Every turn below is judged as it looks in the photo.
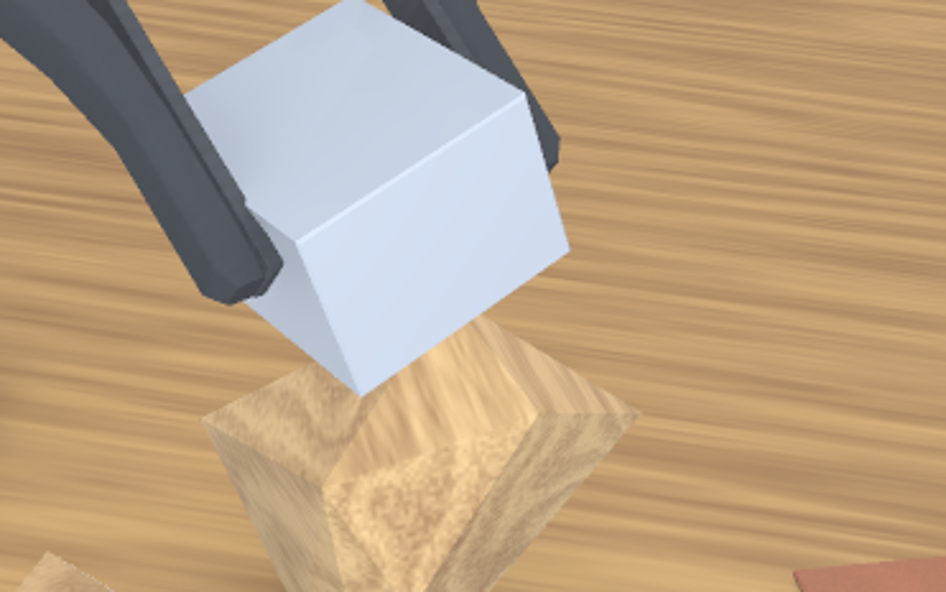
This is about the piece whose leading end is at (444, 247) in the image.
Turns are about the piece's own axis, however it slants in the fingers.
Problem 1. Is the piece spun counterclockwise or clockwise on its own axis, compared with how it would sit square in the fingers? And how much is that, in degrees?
Counterclockwise, 16°
